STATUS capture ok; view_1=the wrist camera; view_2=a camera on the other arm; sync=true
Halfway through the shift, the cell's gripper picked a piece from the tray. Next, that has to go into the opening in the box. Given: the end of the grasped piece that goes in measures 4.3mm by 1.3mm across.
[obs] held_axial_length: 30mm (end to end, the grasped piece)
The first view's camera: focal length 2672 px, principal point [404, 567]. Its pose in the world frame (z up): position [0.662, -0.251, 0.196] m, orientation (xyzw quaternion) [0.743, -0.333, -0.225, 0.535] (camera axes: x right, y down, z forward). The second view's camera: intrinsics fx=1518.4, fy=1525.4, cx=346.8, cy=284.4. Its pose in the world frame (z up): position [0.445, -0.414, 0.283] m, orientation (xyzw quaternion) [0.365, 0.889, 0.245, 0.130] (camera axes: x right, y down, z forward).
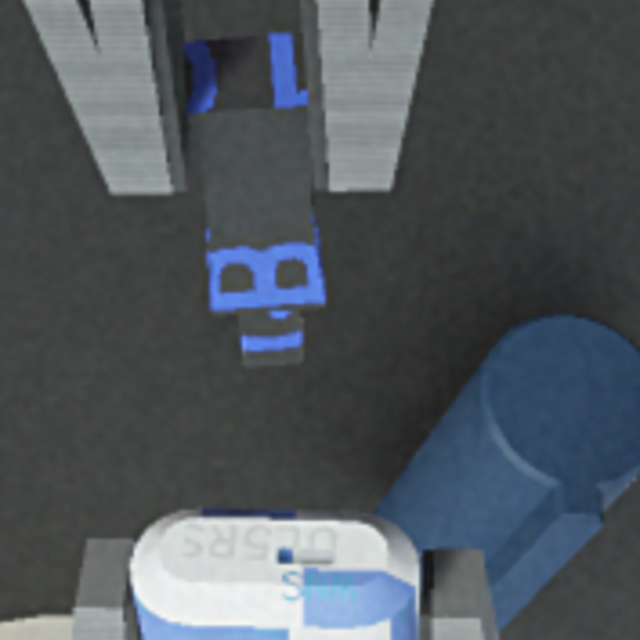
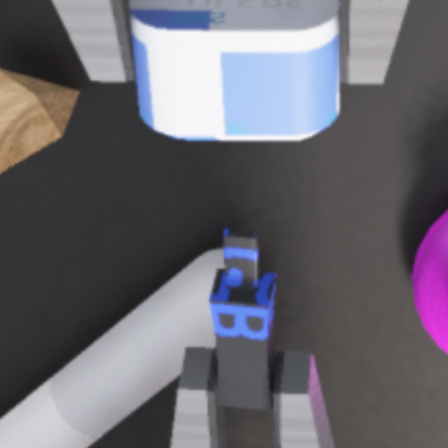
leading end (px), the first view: [273, 358]
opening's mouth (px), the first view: [305, 556]
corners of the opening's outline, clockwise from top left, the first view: [276, 546], [335, 548], [334, 565], [274, 564]
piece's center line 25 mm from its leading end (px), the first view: [251, 123]
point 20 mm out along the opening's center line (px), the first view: [292, 409]
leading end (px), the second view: [240, 233]
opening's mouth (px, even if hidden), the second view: [218, 124]
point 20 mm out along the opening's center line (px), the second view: [225, 254]
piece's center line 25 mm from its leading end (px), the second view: [246, 369]
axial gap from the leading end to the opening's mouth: 20.3 mm
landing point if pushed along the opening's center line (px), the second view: [233, 102]
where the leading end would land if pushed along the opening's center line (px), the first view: [288, 509]
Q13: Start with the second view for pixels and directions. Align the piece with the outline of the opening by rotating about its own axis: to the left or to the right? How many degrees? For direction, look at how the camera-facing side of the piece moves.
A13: right, 7 deg
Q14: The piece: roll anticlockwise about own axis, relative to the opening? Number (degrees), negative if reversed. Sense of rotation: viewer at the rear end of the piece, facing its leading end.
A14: +7
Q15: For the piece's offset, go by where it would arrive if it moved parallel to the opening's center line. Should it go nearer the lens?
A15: Yes
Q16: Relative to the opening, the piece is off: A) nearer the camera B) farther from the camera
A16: B
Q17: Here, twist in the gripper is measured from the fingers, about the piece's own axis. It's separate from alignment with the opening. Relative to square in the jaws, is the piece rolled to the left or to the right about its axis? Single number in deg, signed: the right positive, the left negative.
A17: -5
